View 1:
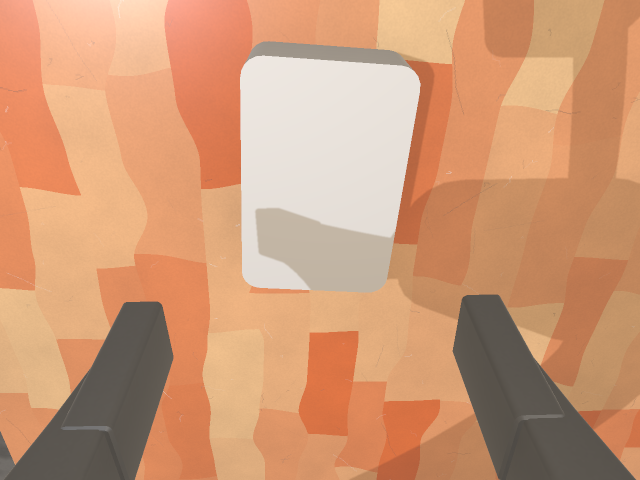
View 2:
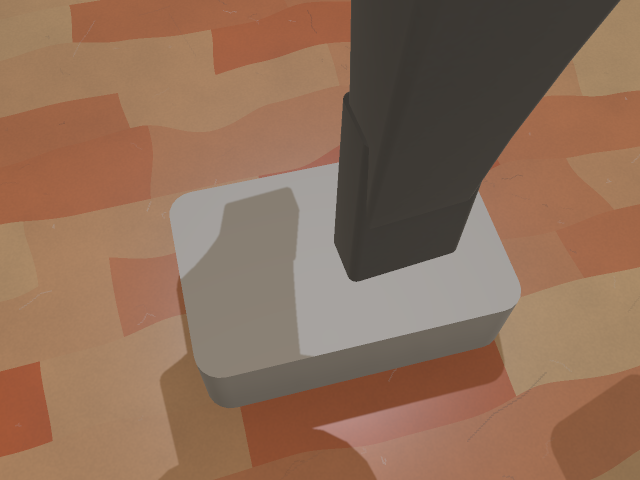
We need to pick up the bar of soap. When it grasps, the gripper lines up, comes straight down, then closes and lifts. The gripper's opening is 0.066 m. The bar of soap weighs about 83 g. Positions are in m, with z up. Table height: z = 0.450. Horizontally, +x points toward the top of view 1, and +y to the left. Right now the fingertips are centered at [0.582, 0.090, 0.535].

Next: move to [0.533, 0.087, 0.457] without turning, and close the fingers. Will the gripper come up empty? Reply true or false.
true

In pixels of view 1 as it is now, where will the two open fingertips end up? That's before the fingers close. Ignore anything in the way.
[240, 294] and [398, 290]

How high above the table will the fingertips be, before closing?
0.007 m
